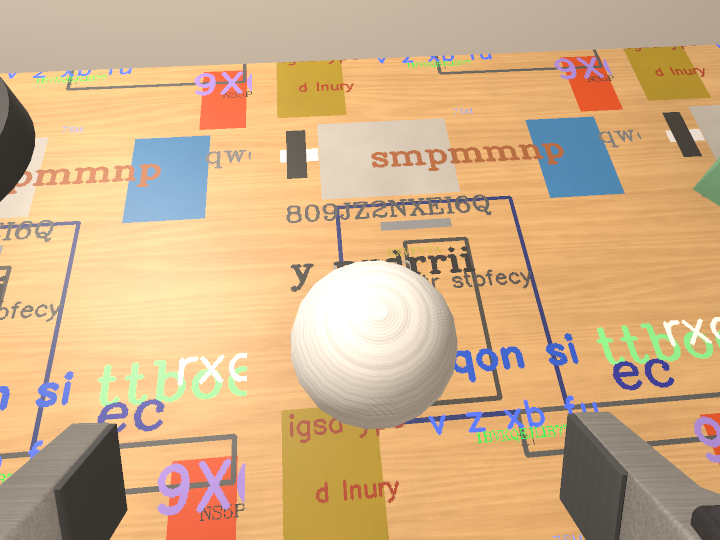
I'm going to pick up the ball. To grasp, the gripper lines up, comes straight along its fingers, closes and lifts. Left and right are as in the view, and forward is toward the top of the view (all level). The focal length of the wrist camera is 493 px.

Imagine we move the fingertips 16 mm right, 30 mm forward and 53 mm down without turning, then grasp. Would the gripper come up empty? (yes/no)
yes
